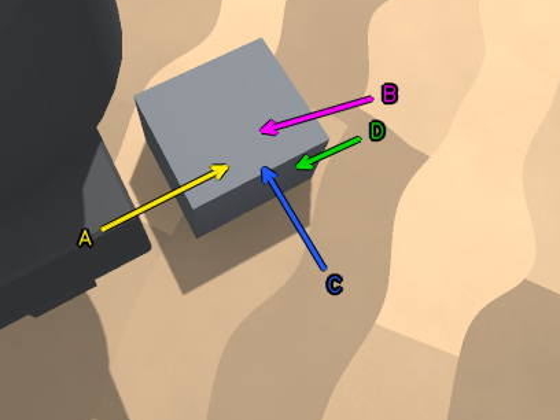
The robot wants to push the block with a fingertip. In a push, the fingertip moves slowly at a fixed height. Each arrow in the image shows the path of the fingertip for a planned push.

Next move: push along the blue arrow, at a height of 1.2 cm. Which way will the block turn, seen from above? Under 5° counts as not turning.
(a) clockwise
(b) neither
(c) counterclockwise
c

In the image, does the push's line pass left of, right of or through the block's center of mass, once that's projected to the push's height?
Right of it

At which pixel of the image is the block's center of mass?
(228, 139)

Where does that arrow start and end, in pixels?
From (323, 268) to (264, 169)
